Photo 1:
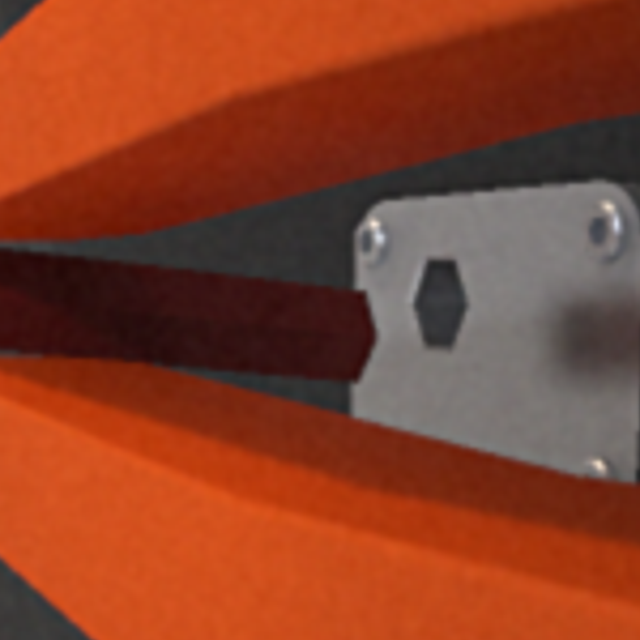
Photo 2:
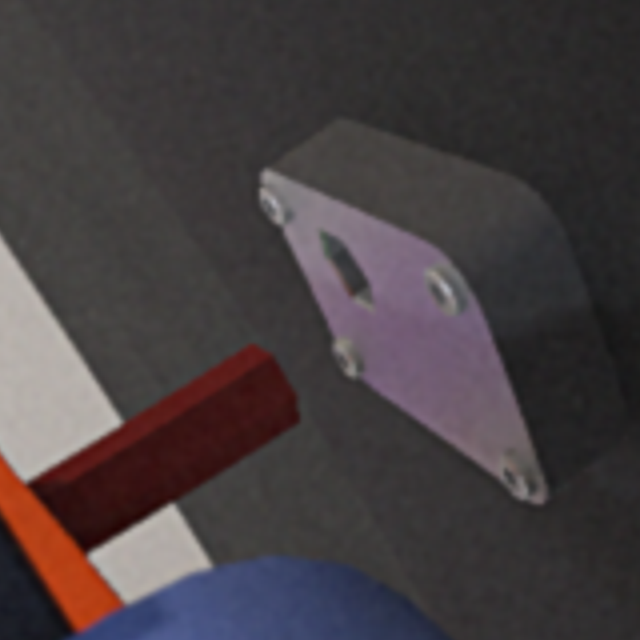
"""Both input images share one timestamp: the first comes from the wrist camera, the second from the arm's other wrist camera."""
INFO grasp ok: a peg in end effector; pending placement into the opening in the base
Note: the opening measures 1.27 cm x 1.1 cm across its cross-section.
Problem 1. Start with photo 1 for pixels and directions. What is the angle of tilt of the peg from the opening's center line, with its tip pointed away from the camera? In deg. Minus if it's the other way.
4
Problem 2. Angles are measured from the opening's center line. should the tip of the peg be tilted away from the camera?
no
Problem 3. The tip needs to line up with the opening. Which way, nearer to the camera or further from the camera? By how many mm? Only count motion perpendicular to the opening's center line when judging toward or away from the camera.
7 mm further
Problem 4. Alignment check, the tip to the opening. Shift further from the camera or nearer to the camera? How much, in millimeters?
7 mm further
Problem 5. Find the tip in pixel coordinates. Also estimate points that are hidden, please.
(347, 336)
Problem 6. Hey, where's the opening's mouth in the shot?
(436, 303)
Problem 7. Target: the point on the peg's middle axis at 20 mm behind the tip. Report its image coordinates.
(204, 321)
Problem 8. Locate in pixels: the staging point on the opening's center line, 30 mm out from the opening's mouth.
(231, 297)
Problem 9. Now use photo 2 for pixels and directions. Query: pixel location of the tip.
(276, 382)
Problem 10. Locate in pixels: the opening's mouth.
(347, 270)
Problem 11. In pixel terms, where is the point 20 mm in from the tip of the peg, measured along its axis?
(150, 461)
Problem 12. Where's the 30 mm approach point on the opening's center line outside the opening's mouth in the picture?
(169, 393)
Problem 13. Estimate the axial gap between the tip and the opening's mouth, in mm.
18
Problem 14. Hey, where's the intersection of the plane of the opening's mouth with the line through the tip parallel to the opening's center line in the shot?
(381, 308)
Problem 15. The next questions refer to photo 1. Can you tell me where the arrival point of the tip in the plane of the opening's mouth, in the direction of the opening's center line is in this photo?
(466, 338)
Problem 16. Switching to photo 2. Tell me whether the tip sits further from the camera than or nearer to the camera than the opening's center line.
Nearer
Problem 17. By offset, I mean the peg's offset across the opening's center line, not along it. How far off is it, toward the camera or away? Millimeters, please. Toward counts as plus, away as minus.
+4 mm
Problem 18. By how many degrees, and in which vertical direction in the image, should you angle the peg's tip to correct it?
2° up
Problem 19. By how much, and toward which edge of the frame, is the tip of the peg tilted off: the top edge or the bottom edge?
2° toward the bottom edge
